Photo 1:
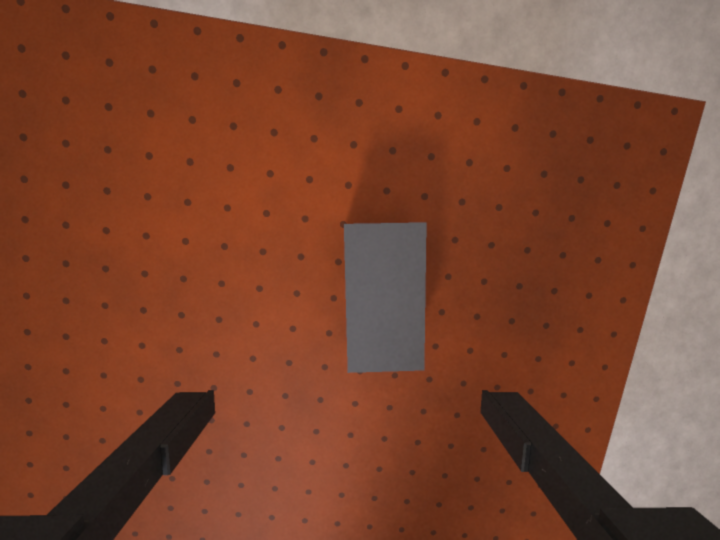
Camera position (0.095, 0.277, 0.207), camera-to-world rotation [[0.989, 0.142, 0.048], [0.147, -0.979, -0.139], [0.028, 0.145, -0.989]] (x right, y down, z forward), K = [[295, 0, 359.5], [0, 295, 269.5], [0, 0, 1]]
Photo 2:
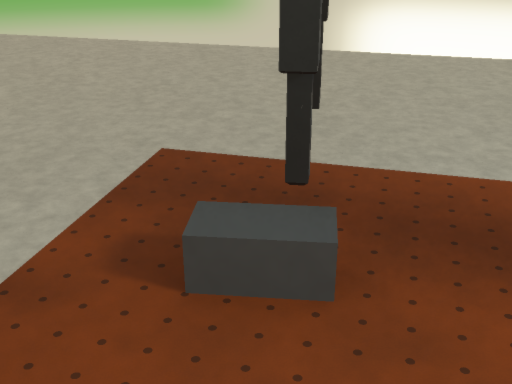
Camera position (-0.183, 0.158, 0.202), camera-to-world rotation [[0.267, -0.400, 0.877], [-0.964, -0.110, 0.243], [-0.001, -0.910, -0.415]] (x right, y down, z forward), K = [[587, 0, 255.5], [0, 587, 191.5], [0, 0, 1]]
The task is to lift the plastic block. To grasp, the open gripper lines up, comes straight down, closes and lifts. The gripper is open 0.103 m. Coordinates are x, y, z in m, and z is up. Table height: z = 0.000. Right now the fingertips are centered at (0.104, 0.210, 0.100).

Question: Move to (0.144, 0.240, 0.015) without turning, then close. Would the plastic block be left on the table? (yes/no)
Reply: no

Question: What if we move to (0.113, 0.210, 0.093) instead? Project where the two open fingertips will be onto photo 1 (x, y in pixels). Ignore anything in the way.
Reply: (246, 392) and (493, 392)

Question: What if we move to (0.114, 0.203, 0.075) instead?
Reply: (260, 386) and (475, 386)

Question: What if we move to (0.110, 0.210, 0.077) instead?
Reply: (251, 373) and (472, 373)

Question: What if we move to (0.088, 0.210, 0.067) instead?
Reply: (212, 357) and (420, 358)
